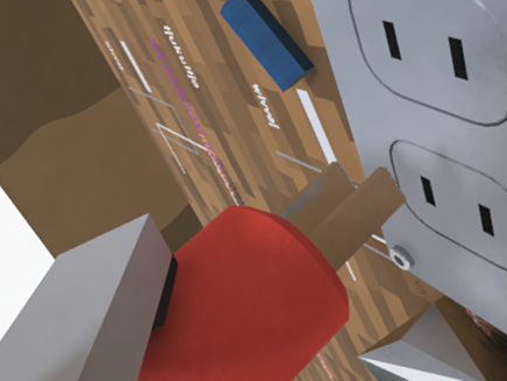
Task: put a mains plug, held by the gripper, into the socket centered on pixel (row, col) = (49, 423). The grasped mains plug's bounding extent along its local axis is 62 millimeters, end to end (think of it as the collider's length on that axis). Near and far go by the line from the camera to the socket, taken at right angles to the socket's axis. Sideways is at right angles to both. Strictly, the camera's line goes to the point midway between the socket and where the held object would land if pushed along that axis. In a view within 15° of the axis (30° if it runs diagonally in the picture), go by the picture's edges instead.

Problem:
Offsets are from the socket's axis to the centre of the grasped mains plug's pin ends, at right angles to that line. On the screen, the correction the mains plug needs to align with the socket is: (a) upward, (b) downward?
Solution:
(a) upward
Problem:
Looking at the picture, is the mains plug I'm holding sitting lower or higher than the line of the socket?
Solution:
lower
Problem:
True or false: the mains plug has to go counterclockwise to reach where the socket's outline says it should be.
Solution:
False.
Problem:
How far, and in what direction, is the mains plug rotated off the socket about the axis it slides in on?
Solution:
21 degrees counterclockwise
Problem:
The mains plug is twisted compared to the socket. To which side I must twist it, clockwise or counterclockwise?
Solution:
Clockwise
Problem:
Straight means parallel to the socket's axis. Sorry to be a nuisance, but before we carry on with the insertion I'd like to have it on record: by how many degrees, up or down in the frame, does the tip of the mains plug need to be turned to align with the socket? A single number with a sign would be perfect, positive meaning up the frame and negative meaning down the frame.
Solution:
-3°
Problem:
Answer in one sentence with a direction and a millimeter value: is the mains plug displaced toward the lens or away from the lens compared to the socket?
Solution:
It is displaced 11.6 mm away from the lens.
